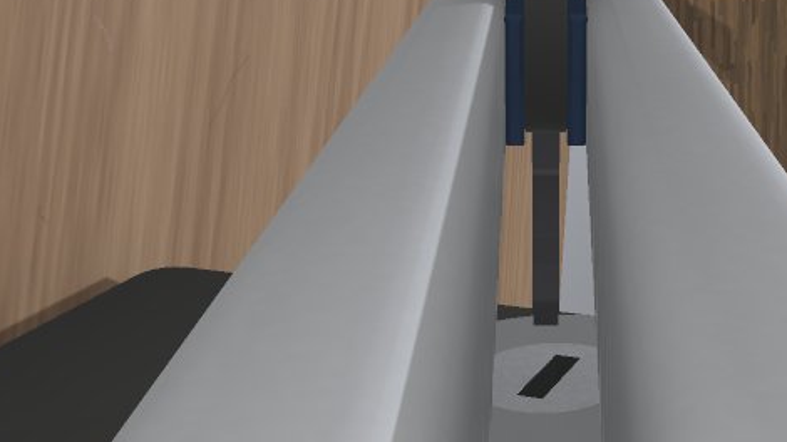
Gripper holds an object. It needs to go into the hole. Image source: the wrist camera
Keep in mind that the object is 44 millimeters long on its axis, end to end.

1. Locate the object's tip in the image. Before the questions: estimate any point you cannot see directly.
(545,318)
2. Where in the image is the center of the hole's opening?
(549,376)
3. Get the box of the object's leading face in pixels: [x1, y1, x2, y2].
[533, 310, 558, 326]
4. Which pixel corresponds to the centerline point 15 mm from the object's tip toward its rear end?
(545,170)
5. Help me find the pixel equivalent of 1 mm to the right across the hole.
10.8
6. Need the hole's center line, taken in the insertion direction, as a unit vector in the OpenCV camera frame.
[0.05, 0.99, 0.16]
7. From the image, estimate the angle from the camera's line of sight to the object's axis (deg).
58
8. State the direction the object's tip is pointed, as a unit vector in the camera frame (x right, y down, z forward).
[0.00, 0.95, 0.32]
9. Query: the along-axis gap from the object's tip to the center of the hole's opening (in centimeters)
0.57
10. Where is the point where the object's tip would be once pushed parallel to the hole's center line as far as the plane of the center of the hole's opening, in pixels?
(548,376)
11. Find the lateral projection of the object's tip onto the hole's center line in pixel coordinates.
(546,318)
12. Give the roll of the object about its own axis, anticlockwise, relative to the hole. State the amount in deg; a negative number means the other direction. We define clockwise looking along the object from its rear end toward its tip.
23
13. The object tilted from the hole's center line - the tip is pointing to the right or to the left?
left
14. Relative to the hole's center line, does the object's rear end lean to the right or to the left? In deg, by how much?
3° right
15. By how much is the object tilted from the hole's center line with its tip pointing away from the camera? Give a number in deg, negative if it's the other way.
10
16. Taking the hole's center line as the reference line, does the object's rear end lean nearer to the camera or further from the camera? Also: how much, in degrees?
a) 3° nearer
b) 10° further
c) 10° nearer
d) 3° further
c
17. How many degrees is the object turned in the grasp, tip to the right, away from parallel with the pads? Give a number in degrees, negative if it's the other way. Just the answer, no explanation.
0
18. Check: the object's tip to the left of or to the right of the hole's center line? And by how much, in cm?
0.00 cm
